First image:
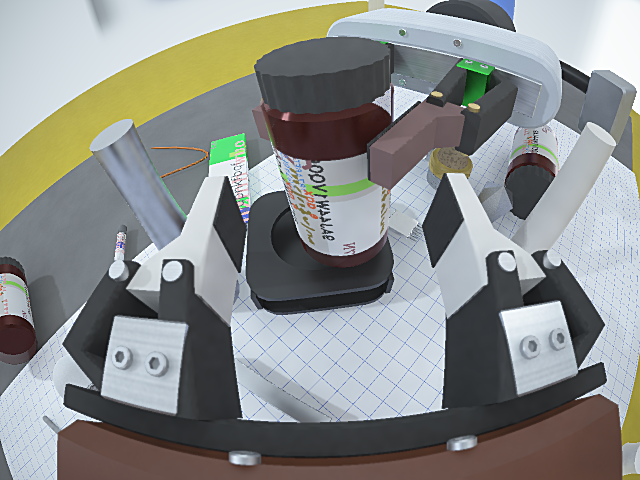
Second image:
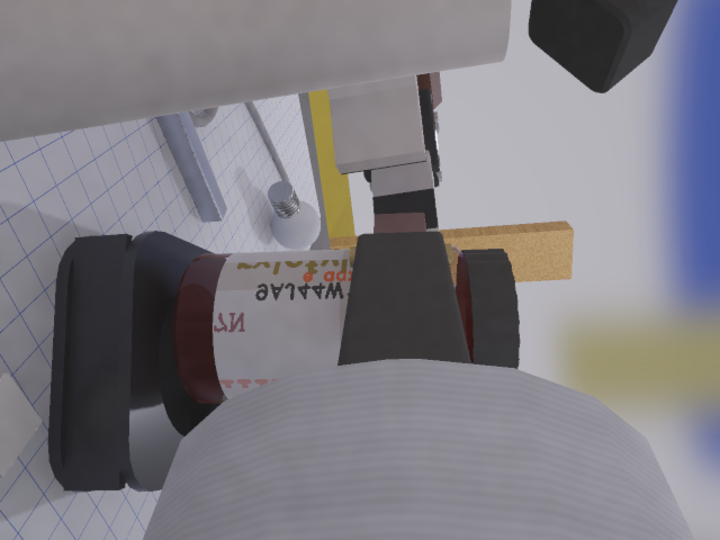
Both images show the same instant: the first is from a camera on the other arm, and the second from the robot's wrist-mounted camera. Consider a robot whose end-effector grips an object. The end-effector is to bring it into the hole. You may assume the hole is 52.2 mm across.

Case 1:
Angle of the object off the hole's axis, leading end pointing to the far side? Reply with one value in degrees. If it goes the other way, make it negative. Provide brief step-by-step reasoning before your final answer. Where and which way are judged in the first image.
Leading end at [344, 232]
50 mm back along its center line: [335, 156]
If it were straight, that would be at [343, 157]
The difference has a component of 1.4 px to the far side
At about 1.49 px/mm, that's 1.4 / 1.49 = 0.9 mm
Its rear end leans asin(0.9 / 50) = 1° that way, so its leading end points to the near side
Answer: -1
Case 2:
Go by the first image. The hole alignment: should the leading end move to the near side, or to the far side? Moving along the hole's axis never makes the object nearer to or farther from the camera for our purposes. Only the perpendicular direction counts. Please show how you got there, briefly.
The first image: leading end at [344, 232], hole at [315, 230]
The second image: leading end at [201, 327], hole at [197, 359]
Let g be the gap along the axis, d the offset away from the first image's camera, and s the offset to the right in the first image
s ≈ 15.8 mm
In the first image it looks -2.6 mm out along the axis: 0.62 g + 0.78 d - 0.06 s = -2.6
In the second image it looks 1.0 mm out along the axis: 0.9 g - 0.03 d - 0.43 s = 1.0
Solving: g = 8.4 mm, d = -8.8 mm
Answer: Far side
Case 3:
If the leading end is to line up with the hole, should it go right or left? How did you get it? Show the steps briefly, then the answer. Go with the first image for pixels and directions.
Leading end at [344, 232], hole at [315, 230]
Gap along the axis ≈ 8.3 mm
Pushed straight in, it lands at [344, 241]
Its miss has a component of 28.0 px right
Scale that way ≈ 1.77 px/mm
Offset = 28.0 / 1.77 = 15.8 mm
Answer: Left
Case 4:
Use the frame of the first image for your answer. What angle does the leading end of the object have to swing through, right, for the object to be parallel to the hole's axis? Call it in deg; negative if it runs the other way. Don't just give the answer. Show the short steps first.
Leading end at [344, 232]
50 mm back along its center line: [335, 156]
If it were straight, that would be at [343, 157]
The difference has a component of 8.3 px left
At about 2.46 px/mm, that's 8.3 / 2.46 = 3.4 mm
Its rear end leans asin(3.4 / 50) = 4° that way, so its leading end points right
Answer: -4
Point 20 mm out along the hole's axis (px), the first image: [312, 207]
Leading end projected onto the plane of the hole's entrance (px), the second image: [176, 328]
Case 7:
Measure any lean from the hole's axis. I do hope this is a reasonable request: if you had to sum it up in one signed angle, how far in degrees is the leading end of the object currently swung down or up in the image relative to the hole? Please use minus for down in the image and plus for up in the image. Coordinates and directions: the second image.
+2°
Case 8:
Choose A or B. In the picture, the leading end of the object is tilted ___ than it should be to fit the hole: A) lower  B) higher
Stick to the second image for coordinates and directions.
B
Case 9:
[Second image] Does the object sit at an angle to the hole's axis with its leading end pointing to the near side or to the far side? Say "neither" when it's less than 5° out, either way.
neither
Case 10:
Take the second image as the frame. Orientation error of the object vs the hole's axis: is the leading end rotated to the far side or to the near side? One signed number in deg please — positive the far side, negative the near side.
-4
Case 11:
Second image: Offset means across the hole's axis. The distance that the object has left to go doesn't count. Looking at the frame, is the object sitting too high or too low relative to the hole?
Too high
